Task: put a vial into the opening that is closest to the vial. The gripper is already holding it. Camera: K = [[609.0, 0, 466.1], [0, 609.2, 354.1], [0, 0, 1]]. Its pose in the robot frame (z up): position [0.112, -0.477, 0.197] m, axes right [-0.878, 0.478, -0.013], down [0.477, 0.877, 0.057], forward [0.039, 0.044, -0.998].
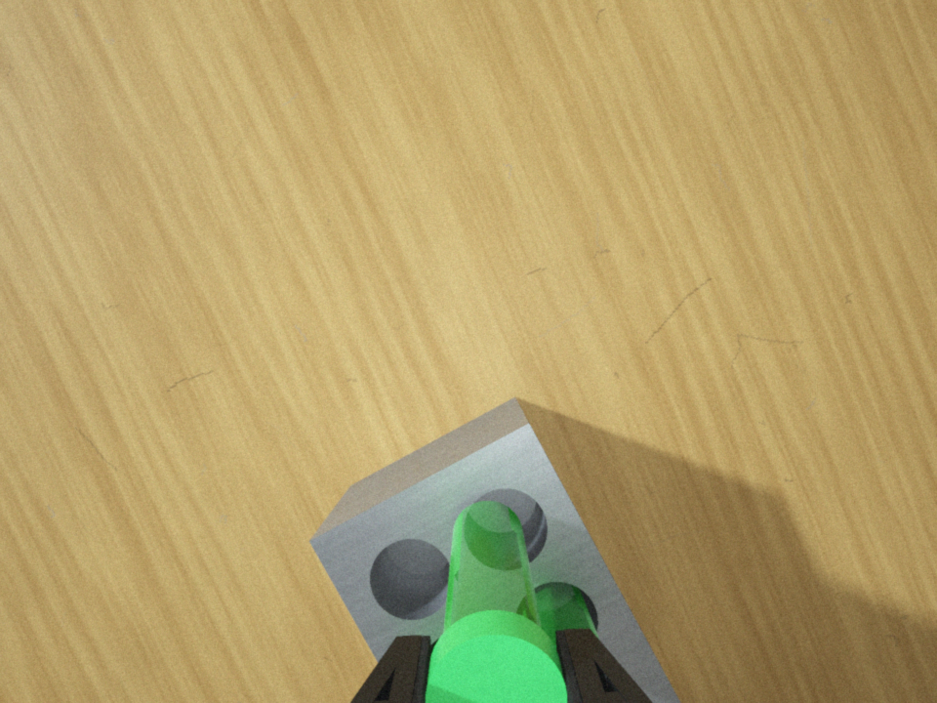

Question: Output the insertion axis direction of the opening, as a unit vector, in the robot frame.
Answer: [0.00, 0.00, -1.00]
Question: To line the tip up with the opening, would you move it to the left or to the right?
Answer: Right
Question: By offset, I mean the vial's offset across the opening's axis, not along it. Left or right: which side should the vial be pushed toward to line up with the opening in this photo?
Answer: right
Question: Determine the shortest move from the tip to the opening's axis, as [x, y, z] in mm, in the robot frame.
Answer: [-3.7, 2.4, 0.0]
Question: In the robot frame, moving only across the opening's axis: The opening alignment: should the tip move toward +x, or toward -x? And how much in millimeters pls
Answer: -x, 3.7 mm
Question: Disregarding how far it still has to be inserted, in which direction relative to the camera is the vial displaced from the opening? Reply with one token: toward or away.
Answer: toward
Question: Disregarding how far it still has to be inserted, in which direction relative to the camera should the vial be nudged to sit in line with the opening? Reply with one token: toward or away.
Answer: away
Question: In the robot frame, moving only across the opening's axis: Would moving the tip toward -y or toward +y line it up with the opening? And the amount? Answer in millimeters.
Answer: +y, 2.4 mm
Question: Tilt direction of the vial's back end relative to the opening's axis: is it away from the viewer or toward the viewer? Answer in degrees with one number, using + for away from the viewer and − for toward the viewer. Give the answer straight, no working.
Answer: 2.5
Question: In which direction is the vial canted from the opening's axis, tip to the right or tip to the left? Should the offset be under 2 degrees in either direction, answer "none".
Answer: none
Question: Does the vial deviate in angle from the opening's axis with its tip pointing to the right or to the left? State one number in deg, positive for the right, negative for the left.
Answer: 0.4
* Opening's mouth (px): [505, 529]
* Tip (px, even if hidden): [487, 532]
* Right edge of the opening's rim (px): [547, 525]
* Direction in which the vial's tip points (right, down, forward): [0.02, -0.10, 0.99]
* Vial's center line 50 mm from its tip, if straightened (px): [494, 644]
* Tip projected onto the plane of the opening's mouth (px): [487, 528]
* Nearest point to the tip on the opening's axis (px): [506, 534]
